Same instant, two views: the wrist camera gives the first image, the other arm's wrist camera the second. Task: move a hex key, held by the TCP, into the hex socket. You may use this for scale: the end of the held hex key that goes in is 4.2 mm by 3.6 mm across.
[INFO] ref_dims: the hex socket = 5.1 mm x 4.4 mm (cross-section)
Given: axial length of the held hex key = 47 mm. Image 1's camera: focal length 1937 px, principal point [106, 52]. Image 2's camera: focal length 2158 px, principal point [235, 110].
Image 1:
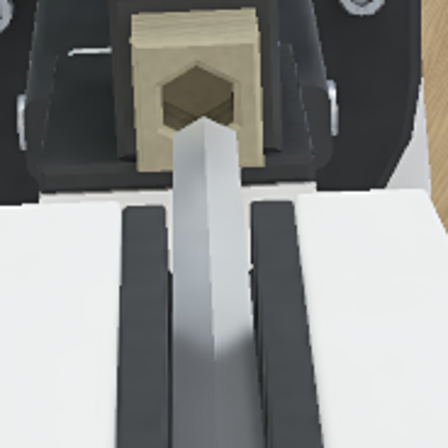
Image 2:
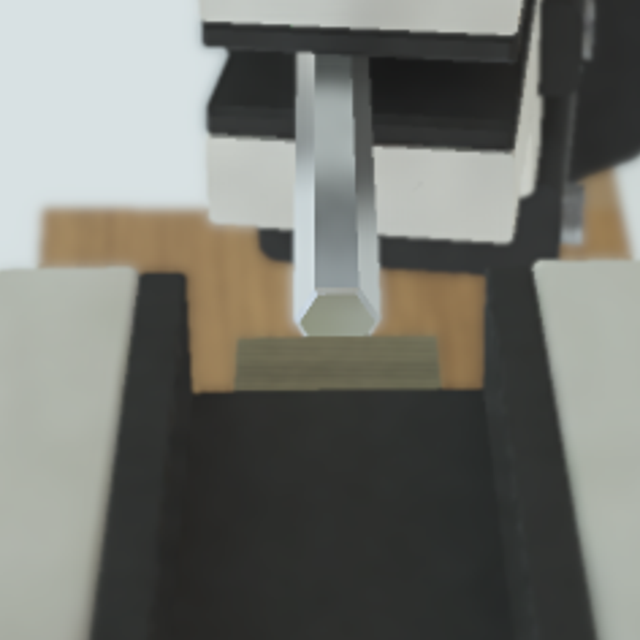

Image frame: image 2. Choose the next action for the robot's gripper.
It's lined up and straight, so push it straight in.
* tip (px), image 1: [205, 148]
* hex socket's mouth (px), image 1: [198, 106]
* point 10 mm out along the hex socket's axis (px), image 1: [201, 166]
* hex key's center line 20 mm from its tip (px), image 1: [211, 296]
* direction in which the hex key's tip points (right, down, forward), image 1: [0.03, -0.31, 0.95]
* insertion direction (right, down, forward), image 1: [0.03, -0.31, 0.95]
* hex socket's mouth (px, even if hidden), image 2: [337, 405]
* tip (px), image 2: [337, 323]
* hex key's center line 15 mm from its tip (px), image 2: [334, 168]
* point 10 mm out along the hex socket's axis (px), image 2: [335, 286]
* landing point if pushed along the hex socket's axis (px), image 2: [338, 411]
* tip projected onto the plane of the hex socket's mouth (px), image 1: [202, 107]
